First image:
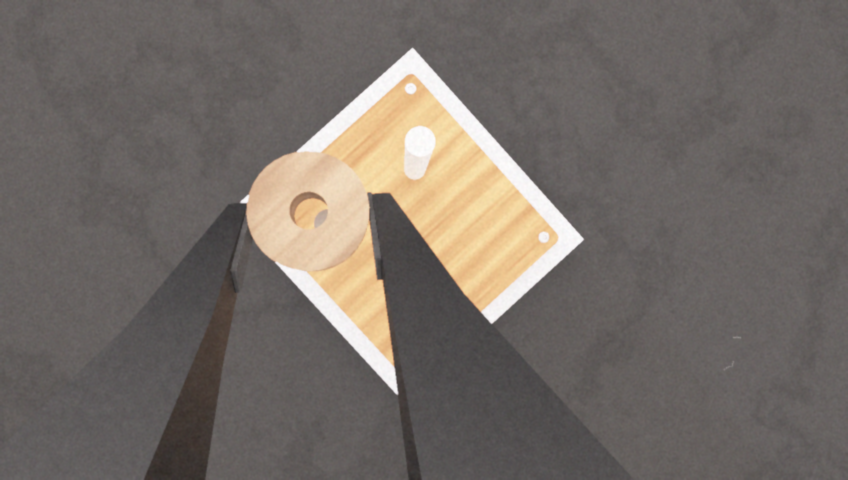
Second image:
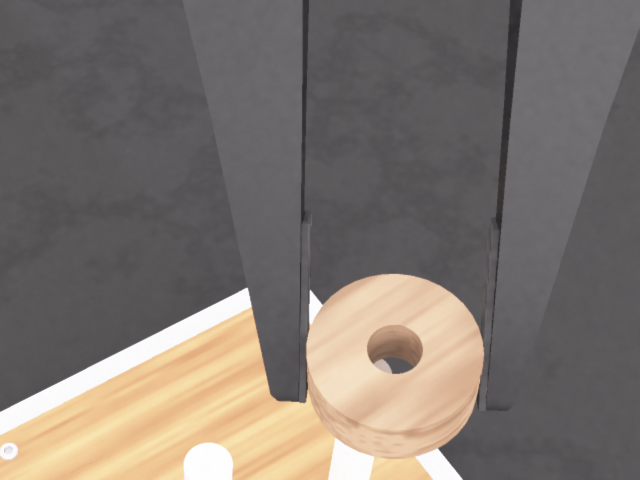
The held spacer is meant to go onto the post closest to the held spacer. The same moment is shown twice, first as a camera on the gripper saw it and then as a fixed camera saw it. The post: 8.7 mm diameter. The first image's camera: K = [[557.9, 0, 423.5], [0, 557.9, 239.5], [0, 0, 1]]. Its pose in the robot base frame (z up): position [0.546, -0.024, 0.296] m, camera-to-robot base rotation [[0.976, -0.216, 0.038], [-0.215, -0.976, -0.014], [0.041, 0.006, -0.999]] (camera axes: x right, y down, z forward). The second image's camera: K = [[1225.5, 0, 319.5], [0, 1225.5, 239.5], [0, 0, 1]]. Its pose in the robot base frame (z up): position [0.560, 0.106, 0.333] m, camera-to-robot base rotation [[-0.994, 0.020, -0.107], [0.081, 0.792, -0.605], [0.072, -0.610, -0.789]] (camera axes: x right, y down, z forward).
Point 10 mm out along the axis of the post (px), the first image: [324, 222]
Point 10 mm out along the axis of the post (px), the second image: [375, 345]
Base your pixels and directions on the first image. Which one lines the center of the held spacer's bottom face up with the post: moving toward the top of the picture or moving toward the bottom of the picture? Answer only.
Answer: Down
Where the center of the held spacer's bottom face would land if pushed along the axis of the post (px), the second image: [390, 387]
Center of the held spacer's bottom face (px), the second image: [392, 380]
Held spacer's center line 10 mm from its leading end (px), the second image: [394, 355]
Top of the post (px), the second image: [369, 374]
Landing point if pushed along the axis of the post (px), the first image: [313, 216]
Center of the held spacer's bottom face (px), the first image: [312, 216]
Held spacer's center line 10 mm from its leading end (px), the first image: [309, 211]
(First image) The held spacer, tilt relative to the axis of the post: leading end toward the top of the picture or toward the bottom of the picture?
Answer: Down
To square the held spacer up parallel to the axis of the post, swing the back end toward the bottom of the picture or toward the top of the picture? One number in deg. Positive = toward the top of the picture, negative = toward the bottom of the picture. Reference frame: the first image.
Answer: -5
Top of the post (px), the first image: [328, 223]
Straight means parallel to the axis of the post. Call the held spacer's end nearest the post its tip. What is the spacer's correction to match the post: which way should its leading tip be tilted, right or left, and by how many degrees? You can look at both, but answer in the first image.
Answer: Right, 4 degrees
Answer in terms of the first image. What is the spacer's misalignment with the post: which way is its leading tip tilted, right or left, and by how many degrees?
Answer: Left, 4 degrees
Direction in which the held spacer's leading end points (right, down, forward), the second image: [0.01, 0.55, 0.83]
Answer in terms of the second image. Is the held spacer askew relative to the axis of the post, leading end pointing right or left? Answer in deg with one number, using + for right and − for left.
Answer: 4
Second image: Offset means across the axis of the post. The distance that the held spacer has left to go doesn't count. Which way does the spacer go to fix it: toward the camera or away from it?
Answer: Away from the camera, 2 mm.
